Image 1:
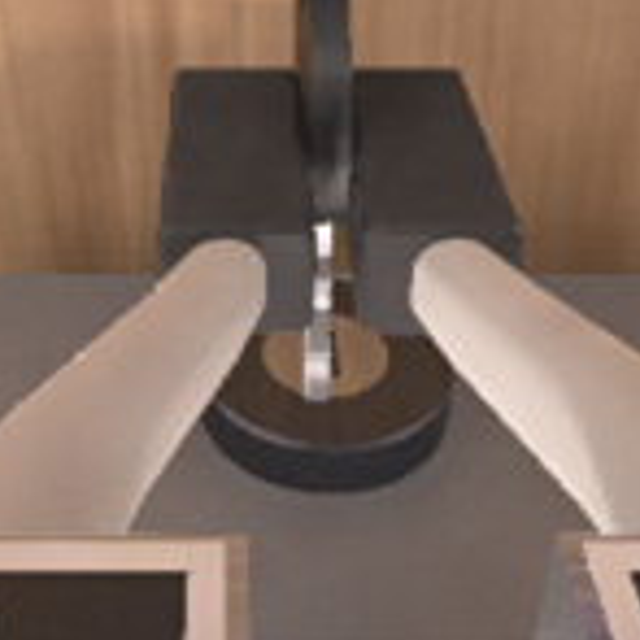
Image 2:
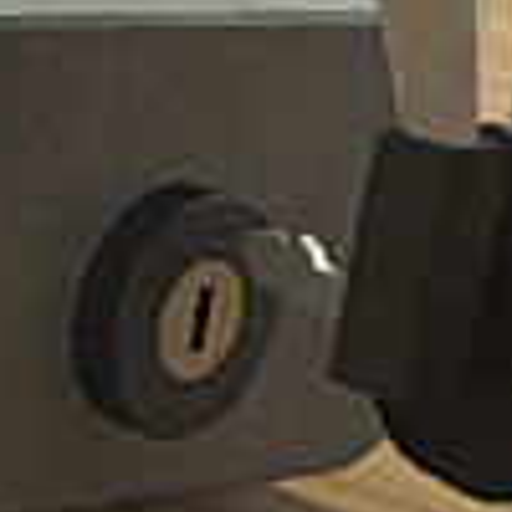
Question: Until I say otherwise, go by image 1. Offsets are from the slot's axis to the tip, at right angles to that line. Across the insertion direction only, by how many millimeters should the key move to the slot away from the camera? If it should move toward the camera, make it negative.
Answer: +9.2 mm
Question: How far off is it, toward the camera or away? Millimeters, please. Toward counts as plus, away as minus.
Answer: +9.2 mm
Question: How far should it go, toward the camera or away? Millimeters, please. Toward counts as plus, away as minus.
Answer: -9.2 mm
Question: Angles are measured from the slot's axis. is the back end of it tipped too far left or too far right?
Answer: left
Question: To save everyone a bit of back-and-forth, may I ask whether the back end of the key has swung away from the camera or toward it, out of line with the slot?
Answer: Away
